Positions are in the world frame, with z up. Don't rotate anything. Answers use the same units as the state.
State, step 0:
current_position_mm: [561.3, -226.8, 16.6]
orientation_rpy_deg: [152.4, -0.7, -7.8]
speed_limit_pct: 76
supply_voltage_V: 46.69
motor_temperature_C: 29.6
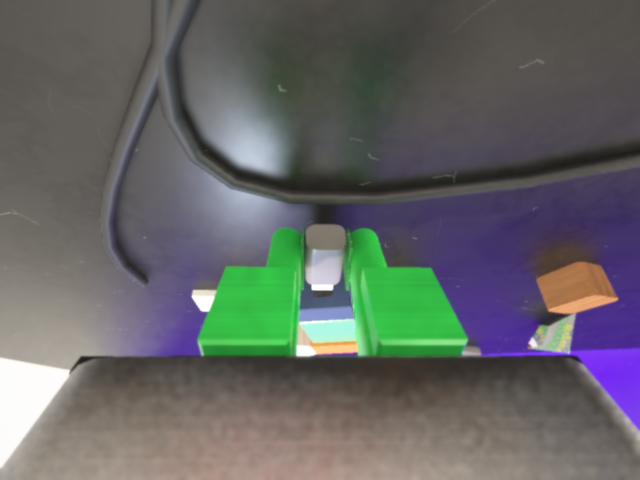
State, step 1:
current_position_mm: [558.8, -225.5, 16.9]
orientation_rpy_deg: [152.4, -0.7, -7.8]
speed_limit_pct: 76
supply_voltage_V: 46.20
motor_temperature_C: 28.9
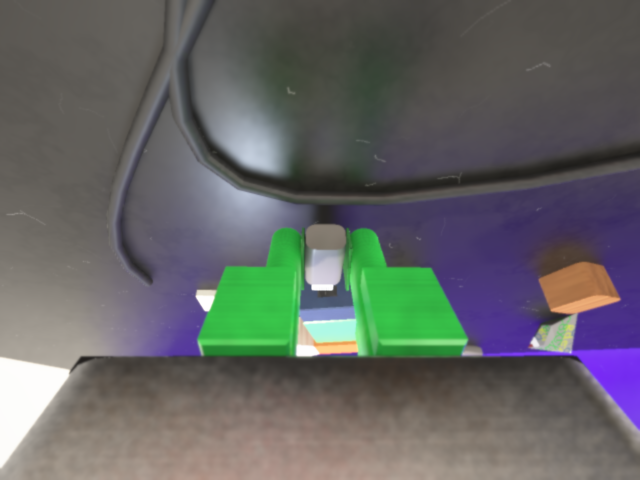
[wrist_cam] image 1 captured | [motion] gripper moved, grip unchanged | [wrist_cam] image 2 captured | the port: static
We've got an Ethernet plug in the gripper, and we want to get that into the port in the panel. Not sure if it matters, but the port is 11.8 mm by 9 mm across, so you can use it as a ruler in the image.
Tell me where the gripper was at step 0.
[561.3, -226.8, 16.6]
